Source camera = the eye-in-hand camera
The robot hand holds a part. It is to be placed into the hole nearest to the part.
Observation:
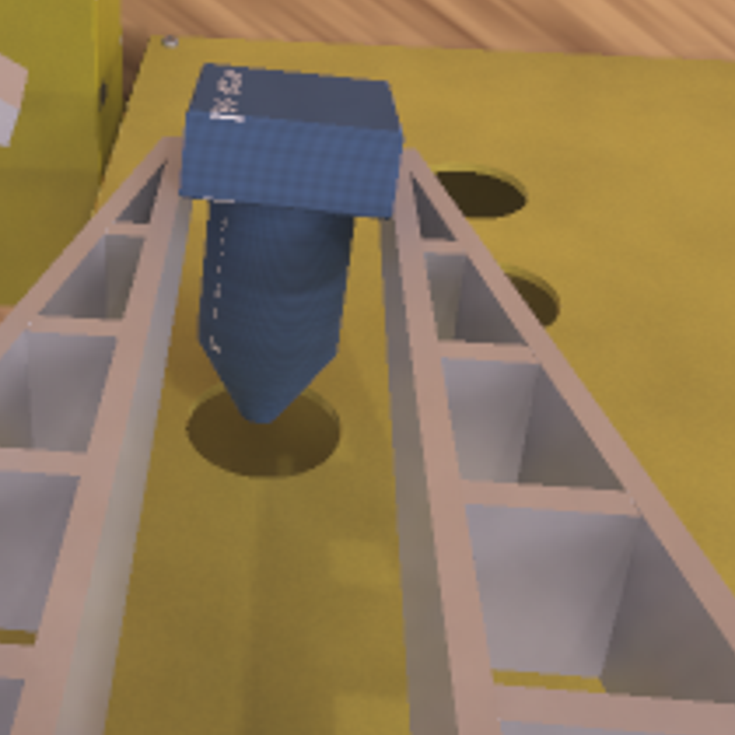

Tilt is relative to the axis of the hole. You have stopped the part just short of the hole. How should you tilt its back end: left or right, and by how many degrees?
Left, 3.5°
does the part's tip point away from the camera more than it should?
no
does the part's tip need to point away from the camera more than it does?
yes
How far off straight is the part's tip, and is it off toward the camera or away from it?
10.3°, toward the camera
